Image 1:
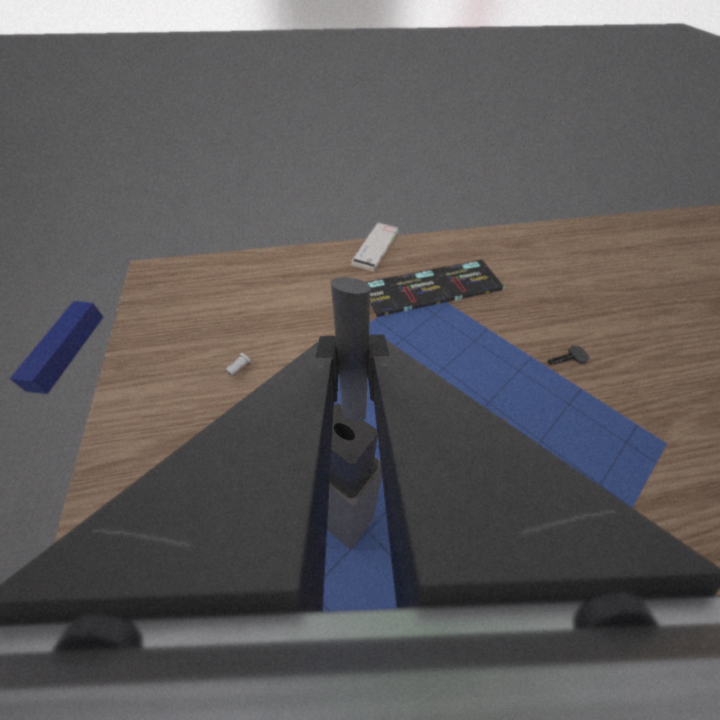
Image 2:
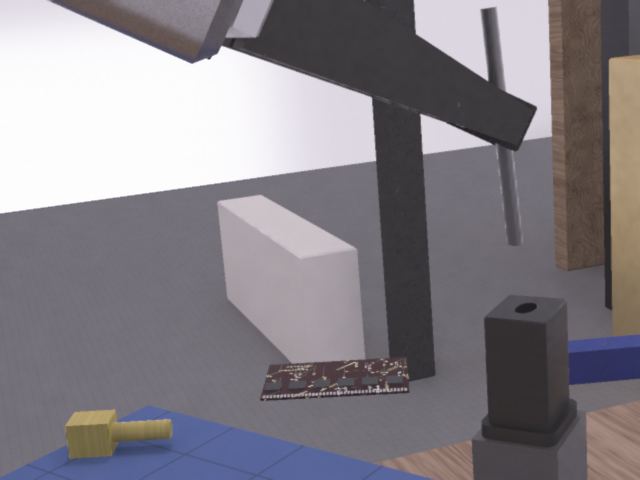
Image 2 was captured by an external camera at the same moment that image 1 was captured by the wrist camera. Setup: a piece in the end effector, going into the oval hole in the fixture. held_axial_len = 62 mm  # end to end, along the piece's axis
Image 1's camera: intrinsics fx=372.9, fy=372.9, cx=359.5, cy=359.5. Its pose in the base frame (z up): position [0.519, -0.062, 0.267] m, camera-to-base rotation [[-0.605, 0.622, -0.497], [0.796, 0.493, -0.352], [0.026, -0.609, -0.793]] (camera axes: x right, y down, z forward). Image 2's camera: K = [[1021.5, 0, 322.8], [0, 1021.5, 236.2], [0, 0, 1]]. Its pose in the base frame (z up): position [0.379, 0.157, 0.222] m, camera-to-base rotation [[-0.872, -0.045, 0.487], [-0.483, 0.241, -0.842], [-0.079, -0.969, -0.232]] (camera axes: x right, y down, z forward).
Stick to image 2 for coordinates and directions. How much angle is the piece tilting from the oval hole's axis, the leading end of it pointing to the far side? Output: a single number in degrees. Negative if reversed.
0
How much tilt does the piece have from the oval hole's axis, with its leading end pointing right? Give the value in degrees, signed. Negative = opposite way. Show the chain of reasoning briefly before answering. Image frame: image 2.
Leading end at (515, 242)
50 mm back along its center line: (493, 56)
If it were straight, that would be at (508, 55)
The difference has a component of 14.4 px left
At about 3.92 px/mm, that's 14.4 / 3.92 = 3.7 mm
Its rear end leans asin(3.7 / 50) = 4° that way, so its leading end points right
Final answer: +4
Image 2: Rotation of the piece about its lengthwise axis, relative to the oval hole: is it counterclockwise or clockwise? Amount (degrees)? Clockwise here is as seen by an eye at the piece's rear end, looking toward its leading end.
Counterclockwise, 23°
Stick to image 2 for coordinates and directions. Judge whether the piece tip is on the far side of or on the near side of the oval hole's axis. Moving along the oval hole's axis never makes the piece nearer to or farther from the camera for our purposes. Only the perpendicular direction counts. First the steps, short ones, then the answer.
Image 2: leading end at (515, 242), oval hole at (525, 307)
Image 1: leading end at (354, 414), oval hole at (344, 431)
Let g be the gap along the axis, d the offset away from image 2's camera, and s the offset to the right in image 2
s ≈ -2.3 mm
In image 2 it looks 17.8 mm out along the axis: 0.95 g + 0.31 d = 17.8
In image 1 it looks 3.5 mm across the axis (right is positive): -0.94 d + 0.35 s = 3.5
Solving: g = 20.2 mm, d = -4.6 mm
Final answer: Near side
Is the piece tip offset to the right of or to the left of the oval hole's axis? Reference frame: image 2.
Left
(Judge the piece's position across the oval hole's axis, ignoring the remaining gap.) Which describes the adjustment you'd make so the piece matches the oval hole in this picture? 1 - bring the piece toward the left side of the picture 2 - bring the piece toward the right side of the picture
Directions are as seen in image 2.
2
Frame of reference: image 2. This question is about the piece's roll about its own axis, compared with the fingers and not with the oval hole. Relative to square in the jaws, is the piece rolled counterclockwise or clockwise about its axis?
Clockwise
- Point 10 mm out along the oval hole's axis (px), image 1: (344, 419)
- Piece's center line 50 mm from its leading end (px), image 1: (351, 323)
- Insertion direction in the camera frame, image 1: [-0.03, 0.61, 0.79]
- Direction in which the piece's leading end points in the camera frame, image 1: [0.00, 0.55, 0.83]
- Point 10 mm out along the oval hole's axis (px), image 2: (524, 273)
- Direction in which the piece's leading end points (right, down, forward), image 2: [0.15, 0.96, 0.22]
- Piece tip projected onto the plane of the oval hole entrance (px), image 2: (517, 313)
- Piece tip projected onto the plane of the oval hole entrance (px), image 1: (353, 440)
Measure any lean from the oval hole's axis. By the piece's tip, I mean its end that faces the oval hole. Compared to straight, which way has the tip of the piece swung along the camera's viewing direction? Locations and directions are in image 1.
Away from the camera
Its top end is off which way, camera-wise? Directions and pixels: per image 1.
Toward the camera.
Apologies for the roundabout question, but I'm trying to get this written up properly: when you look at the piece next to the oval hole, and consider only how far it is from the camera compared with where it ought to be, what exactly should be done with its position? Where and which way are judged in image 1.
Move it farther from the camera
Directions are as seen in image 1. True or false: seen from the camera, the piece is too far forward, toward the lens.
True
